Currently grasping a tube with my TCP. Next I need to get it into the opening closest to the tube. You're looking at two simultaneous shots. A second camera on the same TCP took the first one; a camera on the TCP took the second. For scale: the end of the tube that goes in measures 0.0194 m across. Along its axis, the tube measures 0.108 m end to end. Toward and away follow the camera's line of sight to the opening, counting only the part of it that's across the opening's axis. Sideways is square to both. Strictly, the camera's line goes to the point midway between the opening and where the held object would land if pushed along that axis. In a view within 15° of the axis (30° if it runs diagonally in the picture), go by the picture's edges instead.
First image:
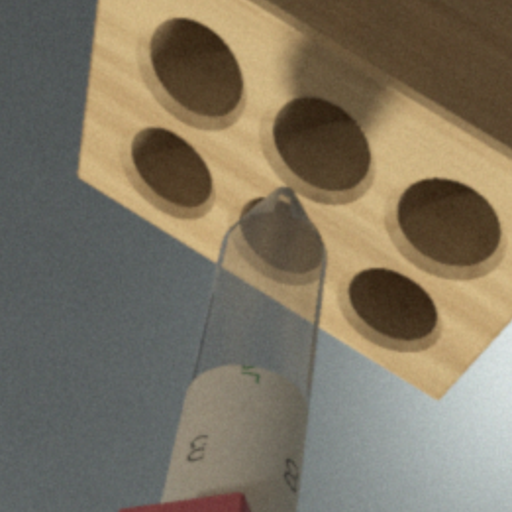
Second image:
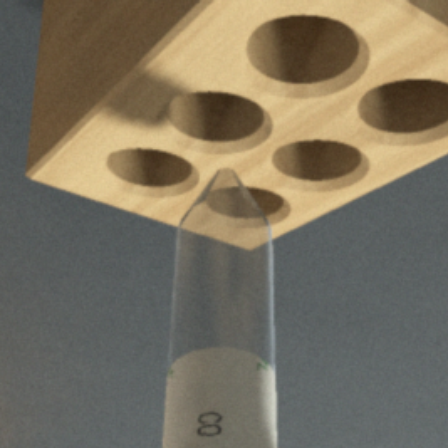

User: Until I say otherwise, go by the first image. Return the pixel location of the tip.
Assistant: [283, 196]
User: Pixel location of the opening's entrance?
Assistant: [316, 151]
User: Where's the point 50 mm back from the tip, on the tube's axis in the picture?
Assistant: [249, 390]
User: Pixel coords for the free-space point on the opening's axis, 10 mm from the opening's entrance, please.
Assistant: [292, 183]
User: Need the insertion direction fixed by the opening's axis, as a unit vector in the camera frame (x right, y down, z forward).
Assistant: [0.49, -0.73, 0.48]
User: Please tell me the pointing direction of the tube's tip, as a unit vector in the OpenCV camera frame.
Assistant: [0.14, -0.77, 0.62]
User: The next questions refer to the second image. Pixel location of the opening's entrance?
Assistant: [215, 125]
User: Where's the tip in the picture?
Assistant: [225, 176]
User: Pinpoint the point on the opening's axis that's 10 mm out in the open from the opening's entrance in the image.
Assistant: [212, 167]
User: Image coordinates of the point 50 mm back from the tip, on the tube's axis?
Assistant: [221, 363]
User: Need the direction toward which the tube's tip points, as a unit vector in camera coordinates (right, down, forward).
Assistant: [0.02, -0.84, 0.54]
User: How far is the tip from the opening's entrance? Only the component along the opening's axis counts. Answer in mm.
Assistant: 10.6 mm
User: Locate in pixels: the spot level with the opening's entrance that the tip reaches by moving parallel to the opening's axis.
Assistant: [228, 132]
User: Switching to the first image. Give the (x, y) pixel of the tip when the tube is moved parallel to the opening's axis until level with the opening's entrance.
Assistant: [308, 164]
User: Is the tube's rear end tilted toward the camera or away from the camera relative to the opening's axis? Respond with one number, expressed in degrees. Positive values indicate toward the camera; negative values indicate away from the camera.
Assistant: 14
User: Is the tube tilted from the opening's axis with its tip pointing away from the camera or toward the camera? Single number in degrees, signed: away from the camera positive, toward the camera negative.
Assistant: 14
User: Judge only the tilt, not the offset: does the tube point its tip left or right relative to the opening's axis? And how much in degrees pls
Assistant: left, 16°
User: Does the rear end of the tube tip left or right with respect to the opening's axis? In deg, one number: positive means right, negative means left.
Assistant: 16
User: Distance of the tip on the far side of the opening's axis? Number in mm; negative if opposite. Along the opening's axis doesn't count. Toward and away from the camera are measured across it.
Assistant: 3.9
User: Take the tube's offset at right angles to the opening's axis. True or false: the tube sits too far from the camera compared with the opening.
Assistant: True
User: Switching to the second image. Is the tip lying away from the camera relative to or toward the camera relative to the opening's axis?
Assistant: away
